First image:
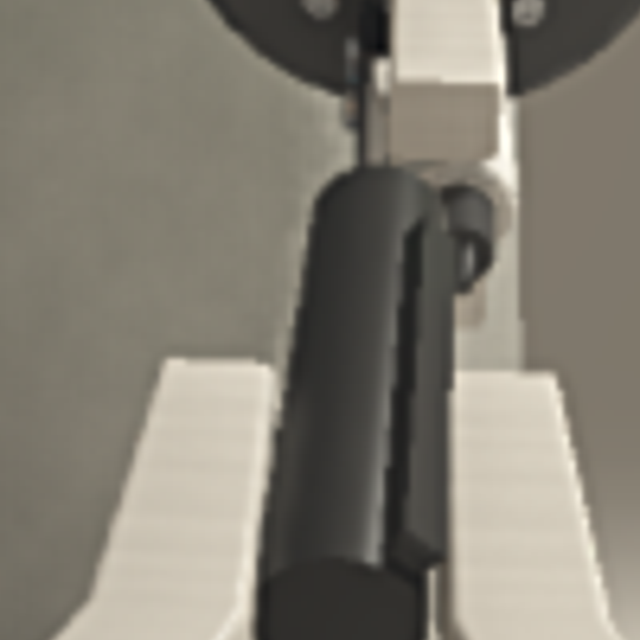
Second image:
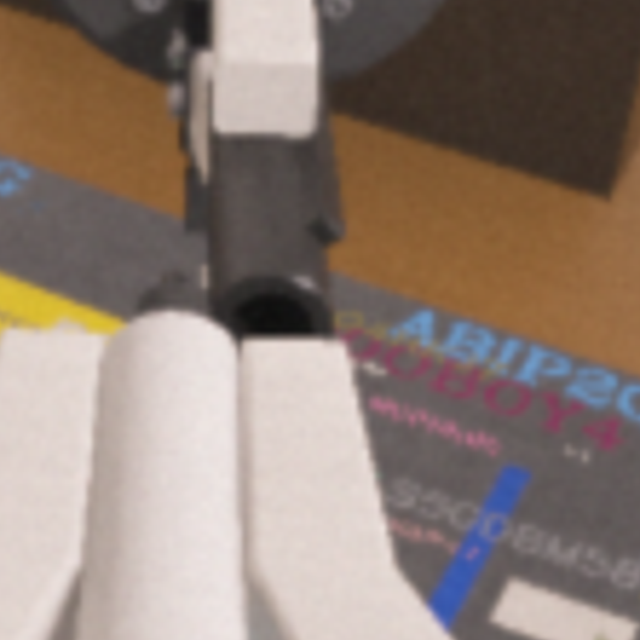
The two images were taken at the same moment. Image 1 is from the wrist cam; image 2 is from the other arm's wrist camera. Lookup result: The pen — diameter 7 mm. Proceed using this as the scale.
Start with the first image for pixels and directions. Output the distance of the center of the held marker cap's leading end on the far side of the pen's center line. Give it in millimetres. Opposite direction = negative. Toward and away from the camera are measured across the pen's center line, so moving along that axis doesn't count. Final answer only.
-9.5
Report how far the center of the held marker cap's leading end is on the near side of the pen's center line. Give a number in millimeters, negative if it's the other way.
9.5
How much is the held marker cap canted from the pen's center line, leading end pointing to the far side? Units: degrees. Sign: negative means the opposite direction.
0
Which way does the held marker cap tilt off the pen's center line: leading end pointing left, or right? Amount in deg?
Right, 2 degrees
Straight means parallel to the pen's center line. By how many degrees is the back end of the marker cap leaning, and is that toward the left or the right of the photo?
2°, toward the left.
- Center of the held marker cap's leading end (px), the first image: (378, 221)
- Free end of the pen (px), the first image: (461, 286)
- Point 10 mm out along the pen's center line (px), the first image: (464, 351)
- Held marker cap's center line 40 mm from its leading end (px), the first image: (348, 527)
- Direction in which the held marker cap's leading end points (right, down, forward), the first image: [0.09, -0.46, 0.88]
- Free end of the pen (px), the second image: (174, 279)
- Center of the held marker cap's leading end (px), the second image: (271, 328)
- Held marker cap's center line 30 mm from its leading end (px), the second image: (262, 172)
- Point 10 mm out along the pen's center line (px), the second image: (176, 218)
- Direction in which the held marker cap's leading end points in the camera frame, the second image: [0.00, 0.41, -0.91]
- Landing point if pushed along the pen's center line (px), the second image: (272, 353)
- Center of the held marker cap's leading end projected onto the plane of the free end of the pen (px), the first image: (379, 197)
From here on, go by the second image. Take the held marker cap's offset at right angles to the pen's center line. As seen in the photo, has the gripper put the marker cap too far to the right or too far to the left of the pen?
It has put it too far to the right.
